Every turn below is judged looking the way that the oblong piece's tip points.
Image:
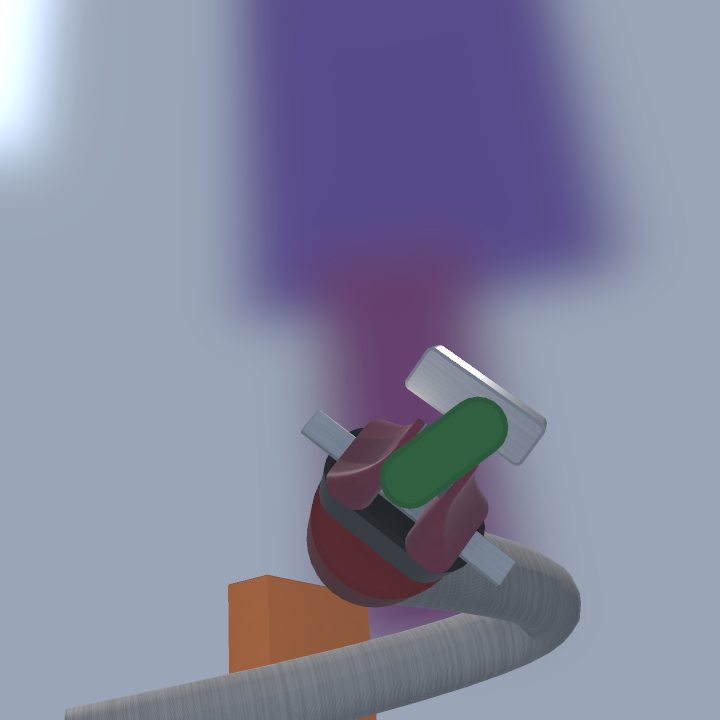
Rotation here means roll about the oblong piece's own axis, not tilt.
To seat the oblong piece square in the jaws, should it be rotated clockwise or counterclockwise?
clockwise

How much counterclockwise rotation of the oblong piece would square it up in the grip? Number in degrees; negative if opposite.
-16
